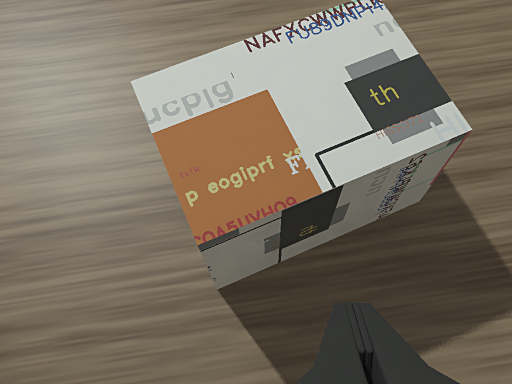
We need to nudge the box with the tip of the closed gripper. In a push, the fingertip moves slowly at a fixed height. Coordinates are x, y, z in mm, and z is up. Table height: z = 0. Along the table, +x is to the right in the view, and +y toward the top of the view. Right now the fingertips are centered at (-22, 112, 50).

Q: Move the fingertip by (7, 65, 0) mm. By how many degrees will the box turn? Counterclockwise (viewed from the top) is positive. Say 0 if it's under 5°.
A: 27
